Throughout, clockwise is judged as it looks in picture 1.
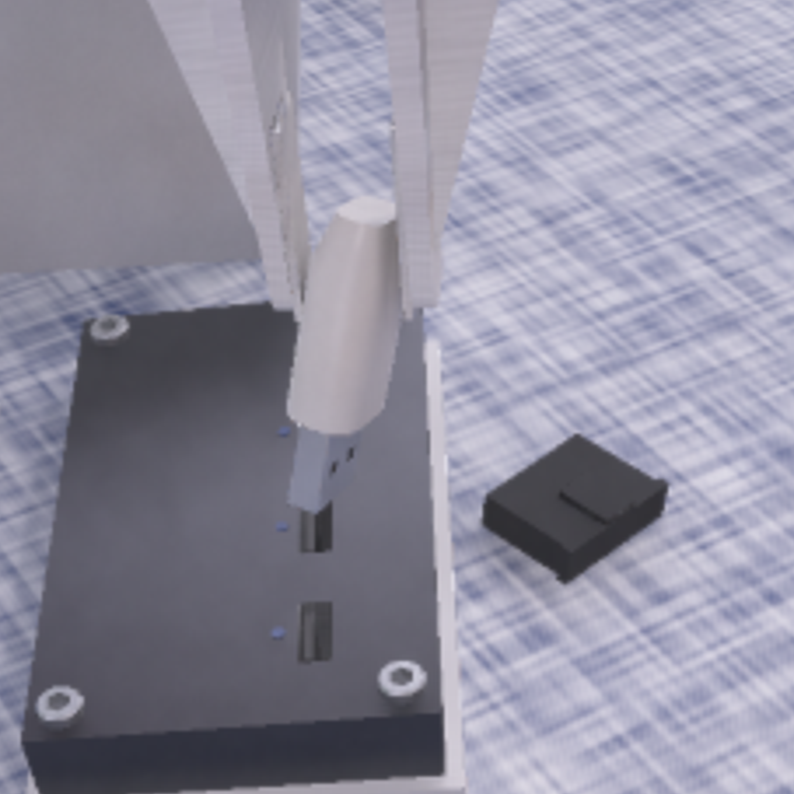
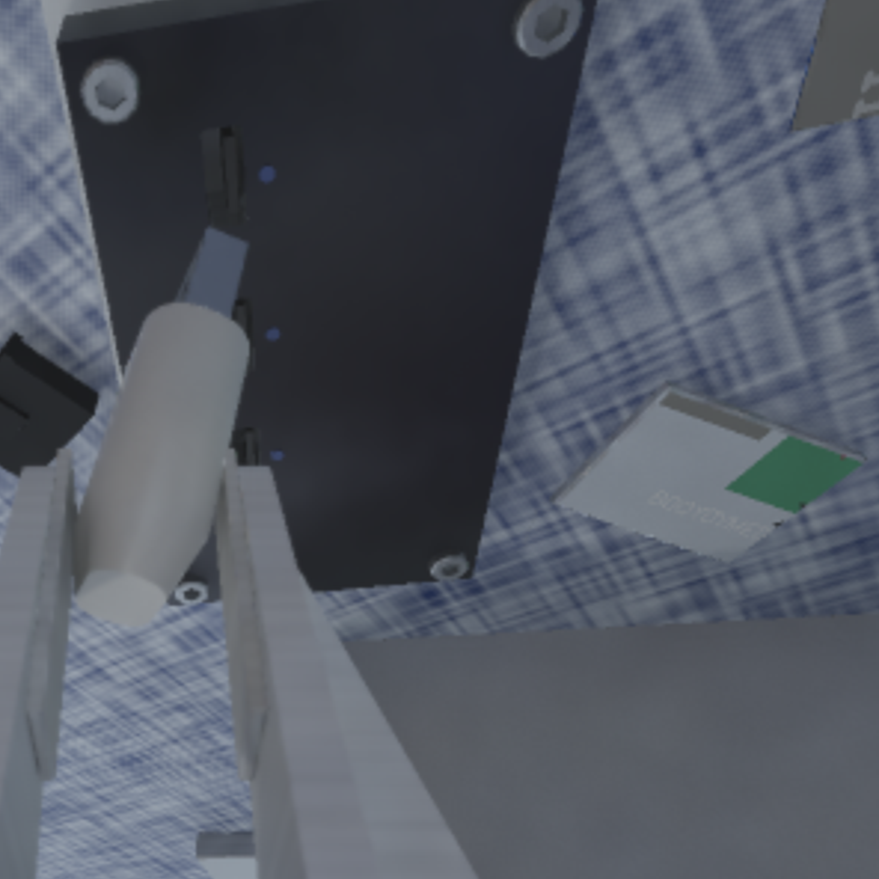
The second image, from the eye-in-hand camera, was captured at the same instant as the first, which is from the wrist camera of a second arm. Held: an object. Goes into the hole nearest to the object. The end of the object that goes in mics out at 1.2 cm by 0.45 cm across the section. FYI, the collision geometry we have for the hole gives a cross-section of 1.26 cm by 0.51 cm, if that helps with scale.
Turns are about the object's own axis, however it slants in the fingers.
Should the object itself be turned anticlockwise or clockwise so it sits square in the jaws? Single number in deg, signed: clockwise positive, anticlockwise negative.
-16.1

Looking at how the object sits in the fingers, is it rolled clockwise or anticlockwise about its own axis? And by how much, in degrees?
Clockwise, 16.1 degrees
